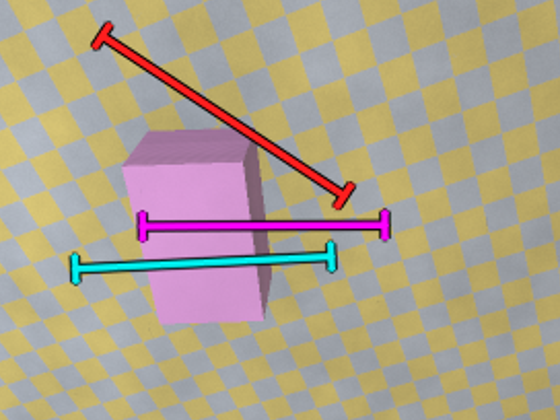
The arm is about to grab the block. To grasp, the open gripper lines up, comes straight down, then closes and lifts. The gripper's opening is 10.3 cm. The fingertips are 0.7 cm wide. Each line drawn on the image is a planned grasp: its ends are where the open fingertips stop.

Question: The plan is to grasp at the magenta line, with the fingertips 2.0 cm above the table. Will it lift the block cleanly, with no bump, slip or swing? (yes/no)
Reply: yes
